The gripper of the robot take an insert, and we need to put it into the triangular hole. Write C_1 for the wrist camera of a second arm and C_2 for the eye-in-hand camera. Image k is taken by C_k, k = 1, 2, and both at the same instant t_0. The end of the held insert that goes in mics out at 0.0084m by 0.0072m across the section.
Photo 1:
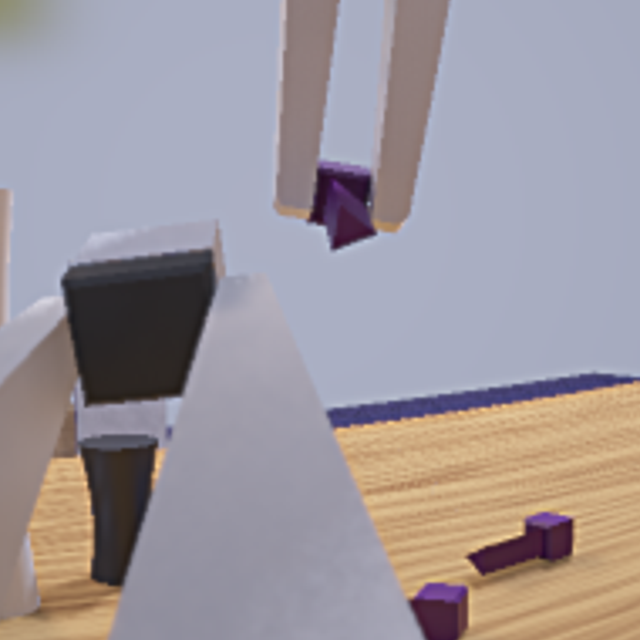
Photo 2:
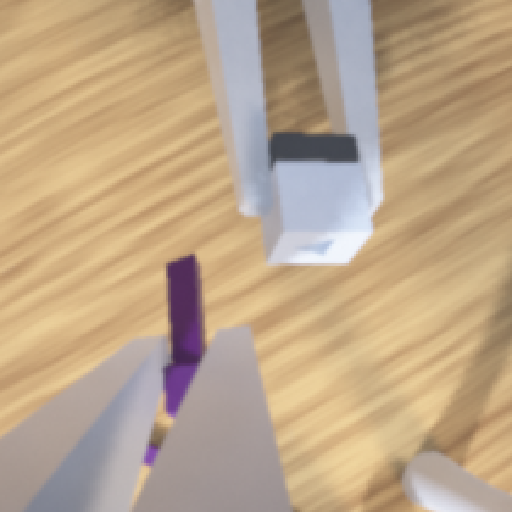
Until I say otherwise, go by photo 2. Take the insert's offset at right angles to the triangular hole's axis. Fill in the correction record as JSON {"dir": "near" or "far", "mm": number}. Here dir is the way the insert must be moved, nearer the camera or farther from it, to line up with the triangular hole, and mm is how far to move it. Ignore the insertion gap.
{"dir": "far", "mm": 11}
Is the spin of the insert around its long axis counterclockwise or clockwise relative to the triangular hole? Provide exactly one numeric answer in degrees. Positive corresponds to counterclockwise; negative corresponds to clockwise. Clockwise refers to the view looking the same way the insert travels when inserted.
+16
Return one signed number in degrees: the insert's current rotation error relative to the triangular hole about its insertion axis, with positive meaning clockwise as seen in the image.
-16
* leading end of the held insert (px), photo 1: [349, 230]
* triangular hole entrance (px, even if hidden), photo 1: [163, 283]
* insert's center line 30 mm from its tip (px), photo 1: [337, 193]
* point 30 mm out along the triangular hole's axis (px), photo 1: [179, 238]
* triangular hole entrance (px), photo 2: [317, 248]
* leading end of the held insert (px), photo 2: [186, 260]
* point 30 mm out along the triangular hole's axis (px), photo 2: [333, 371]
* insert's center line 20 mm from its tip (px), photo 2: [192, 348]
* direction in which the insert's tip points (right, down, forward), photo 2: [-0.10, -0.93, 0.34]
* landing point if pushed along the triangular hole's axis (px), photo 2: [185, 242]
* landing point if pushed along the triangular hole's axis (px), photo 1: [352, 236]
